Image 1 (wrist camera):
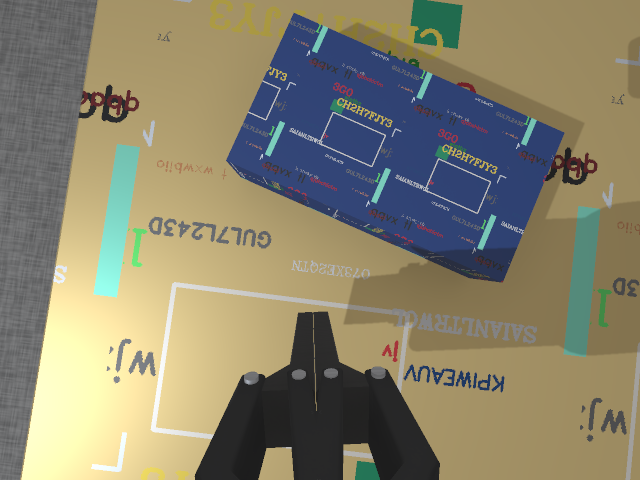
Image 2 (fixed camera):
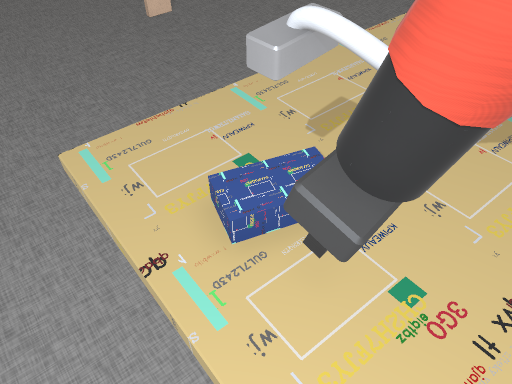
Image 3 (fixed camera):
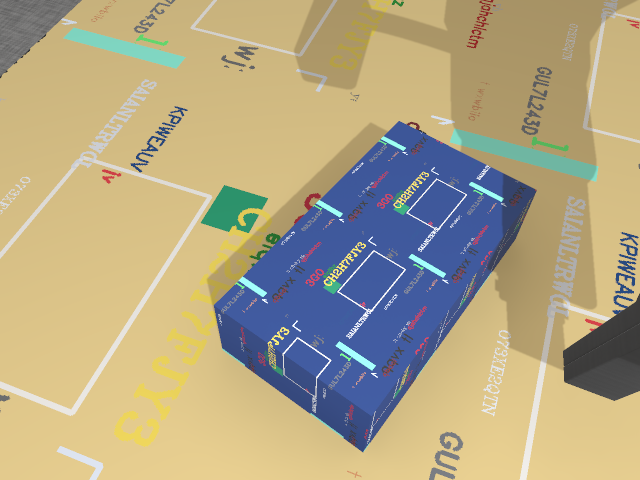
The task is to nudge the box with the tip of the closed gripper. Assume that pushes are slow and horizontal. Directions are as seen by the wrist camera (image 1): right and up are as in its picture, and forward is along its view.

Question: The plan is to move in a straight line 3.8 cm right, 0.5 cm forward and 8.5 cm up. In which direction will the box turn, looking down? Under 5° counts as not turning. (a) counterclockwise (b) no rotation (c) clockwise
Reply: b
